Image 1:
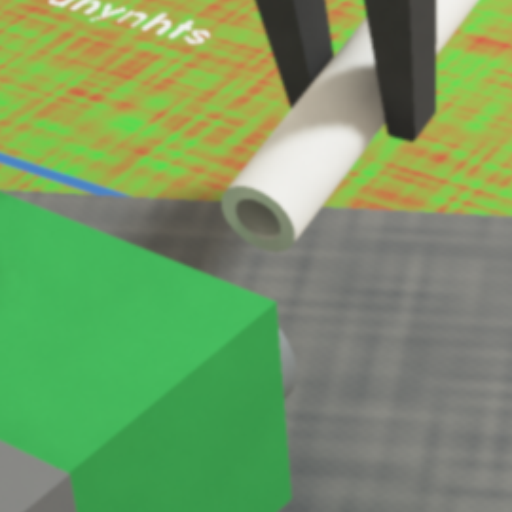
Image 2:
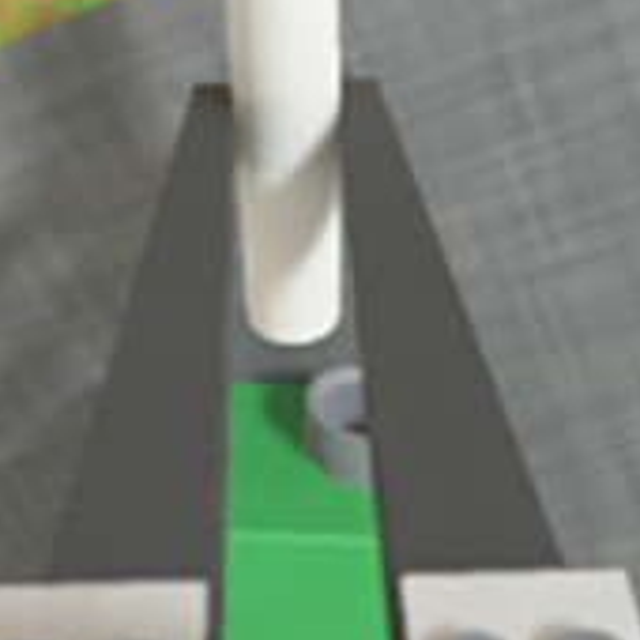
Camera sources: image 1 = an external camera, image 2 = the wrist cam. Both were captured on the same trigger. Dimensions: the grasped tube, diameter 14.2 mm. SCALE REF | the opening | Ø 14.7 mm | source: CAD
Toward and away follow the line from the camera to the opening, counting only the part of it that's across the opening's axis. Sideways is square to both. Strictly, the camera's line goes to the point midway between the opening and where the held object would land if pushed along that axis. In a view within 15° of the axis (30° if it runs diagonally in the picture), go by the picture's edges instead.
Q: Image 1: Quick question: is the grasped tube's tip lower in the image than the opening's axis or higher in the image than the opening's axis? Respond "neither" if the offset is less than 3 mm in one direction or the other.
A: Higher

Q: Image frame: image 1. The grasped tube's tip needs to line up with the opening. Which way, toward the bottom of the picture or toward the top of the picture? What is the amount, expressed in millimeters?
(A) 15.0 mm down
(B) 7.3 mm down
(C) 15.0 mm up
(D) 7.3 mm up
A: A

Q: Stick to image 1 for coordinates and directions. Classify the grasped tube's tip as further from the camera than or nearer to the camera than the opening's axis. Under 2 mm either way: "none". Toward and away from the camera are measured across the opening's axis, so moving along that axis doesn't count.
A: Further

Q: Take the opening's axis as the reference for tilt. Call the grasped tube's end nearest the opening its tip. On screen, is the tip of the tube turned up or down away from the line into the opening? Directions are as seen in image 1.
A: down

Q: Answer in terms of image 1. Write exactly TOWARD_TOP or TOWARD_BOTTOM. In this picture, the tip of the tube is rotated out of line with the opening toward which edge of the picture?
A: TOWARD_BOTTOM
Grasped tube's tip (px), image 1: [258, 219]
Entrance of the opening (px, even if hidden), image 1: [245, 348]
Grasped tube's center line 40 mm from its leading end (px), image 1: [371, 74]
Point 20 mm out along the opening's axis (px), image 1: [320, 286]
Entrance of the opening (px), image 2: [365, 401]
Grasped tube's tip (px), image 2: [293, 309]
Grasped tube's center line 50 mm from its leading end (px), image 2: [283, 31]
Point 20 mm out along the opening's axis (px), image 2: [377, 303]
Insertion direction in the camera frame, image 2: [-0.06, 0.91, 0.40]
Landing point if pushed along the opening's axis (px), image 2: [283, 423]
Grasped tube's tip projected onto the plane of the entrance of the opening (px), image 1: [172, 285]

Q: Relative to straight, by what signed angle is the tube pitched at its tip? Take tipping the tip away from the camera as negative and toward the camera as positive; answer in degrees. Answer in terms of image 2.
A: -11°

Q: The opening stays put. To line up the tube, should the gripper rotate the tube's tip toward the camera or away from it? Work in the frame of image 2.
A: Rotate the tip 11° toward the camera.
